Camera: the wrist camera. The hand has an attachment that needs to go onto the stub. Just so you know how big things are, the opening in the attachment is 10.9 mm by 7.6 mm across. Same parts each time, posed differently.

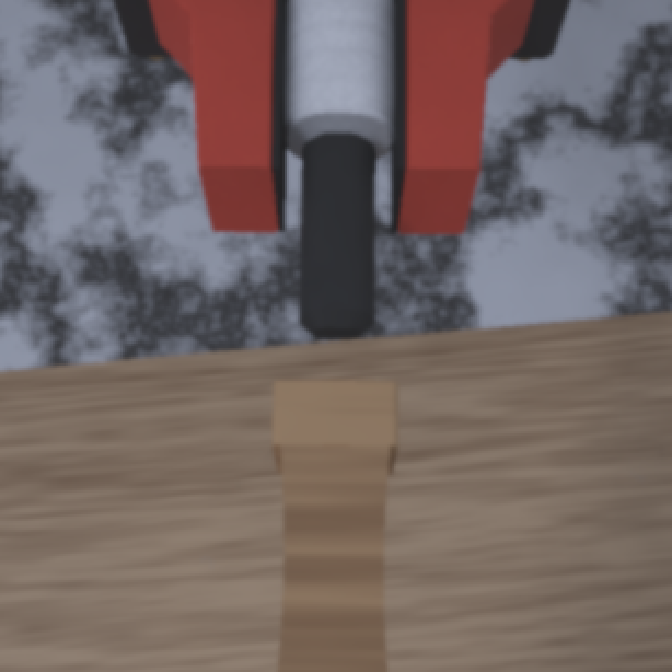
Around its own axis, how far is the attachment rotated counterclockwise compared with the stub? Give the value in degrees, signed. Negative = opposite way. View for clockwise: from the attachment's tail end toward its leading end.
0
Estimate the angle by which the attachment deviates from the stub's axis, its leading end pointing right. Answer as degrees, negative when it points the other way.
0
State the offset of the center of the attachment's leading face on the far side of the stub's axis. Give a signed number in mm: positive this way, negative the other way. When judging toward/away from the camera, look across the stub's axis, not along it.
0
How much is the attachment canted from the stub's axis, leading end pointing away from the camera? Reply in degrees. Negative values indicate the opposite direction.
0
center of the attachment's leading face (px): (335, 398)
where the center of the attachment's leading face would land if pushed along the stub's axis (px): (336, 333)

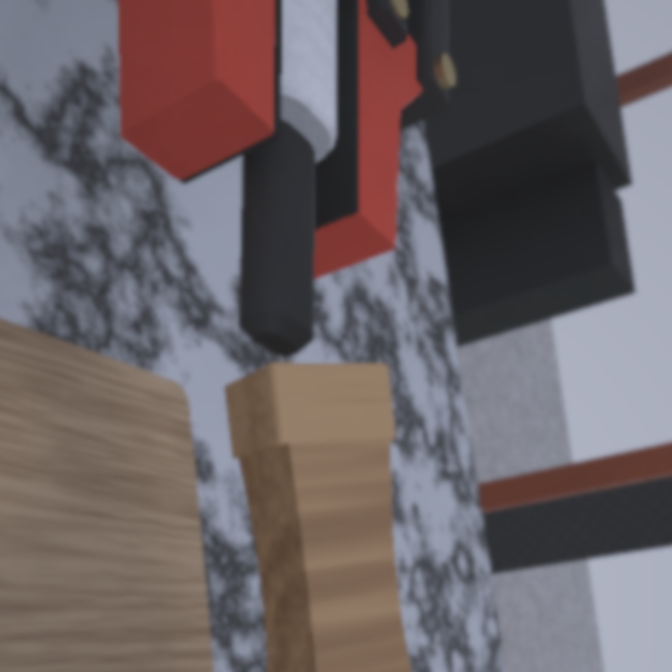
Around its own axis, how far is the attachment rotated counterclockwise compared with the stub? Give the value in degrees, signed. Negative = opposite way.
24
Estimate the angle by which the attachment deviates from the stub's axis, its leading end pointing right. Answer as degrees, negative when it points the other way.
-7
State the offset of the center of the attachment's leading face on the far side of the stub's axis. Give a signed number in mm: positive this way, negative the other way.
-3
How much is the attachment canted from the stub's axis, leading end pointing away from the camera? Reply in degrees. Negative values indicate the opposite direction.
-14
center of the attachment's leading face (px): (305, 374)
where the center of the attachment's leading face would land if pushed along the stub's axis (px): (305, 335)

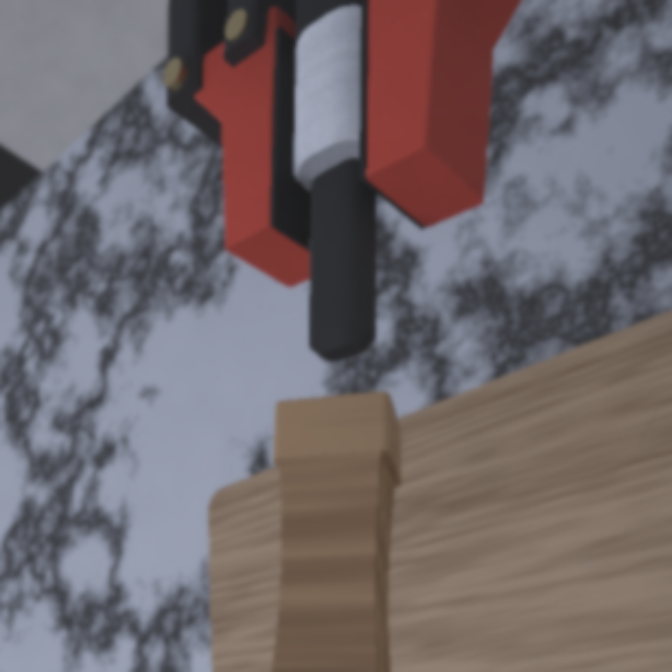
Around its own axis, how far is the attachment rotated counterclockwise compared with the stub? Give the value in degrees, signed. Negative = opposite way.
-27
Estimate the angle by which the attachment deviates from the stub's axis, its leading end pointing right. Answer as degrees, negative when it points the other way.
1
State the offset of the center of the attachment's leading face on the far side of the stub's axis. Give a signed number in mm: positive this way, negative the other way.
0
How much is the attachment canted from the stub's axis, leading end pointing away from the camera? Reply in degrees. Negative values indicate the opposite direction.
6
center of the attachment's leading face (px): (340, 416)
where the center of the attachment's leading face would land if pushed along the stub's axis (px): (341, 353)

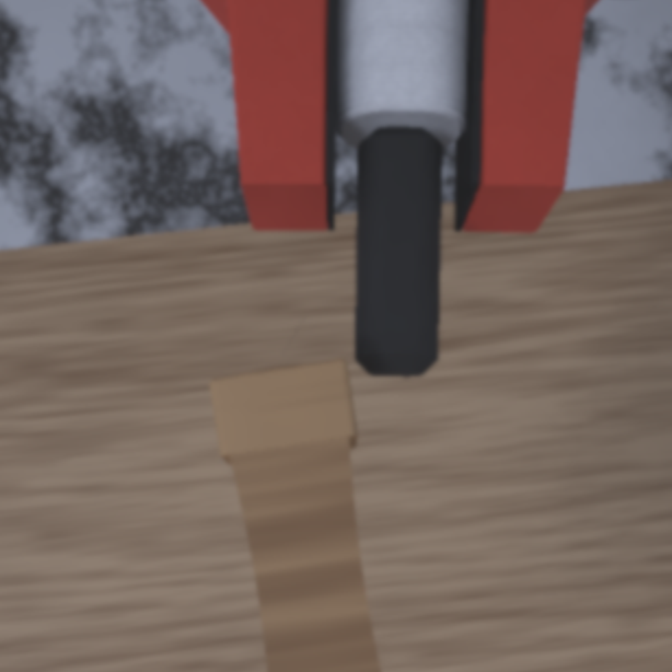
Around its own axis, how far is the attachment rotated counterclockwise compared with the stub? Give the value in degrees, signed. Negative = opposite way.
0
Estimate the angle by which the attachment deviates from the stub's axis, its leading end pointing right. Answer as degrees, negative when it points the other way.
-9
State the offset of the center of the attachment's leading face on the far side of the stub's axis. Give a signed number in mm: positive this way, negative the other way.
-4
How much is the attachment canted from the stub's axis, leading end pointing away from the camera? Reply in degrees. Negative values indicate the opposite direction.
1
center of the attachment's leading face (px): (280, 379)
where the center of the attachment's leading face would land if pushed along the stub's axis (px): (280, 367)
